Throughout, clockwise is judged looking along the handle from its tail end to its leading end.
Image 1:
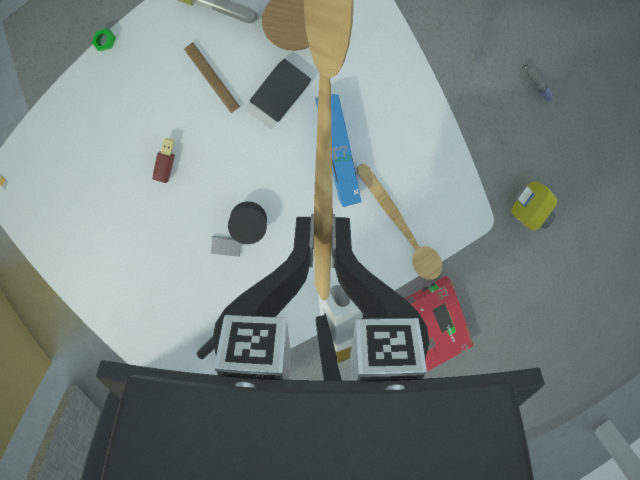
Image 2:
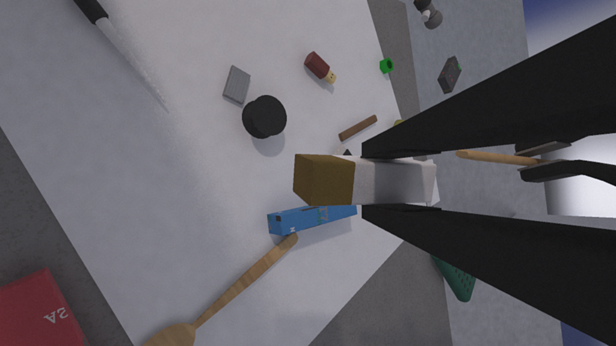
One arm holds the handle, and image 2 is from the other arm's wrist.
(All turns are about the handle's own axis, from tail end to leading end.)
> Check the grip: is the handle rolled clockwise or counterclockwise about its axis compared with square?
Counterclockwise
